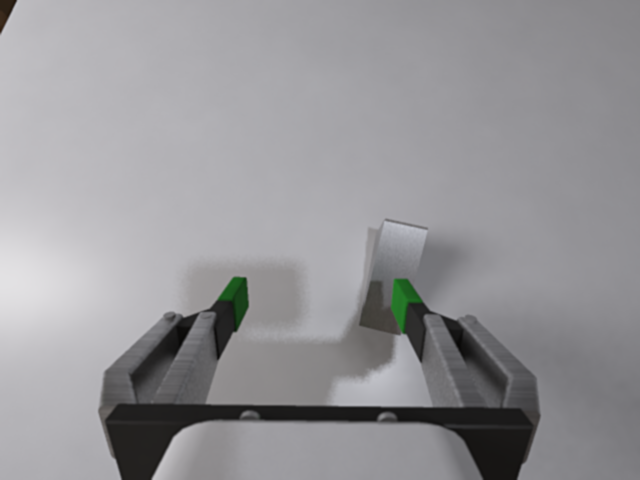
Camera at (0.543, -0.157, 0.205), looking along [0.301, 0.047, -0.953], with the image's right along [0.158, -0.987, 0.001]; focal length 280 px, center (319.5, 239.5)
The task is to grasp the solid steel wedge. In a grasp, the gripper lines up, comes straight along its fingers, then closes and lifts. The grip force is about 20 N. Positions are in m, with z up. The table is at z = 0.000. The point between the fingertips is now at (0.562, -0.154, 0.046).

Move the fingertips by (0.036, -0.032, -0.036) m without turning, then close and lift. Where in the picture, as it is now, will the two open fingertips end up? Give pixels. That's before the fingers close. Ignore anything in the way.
(315, 255) and (427, 256)

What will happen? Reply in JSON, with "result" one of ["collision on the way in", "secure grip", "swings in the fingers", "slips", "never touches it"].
{"result": "secure grip"}
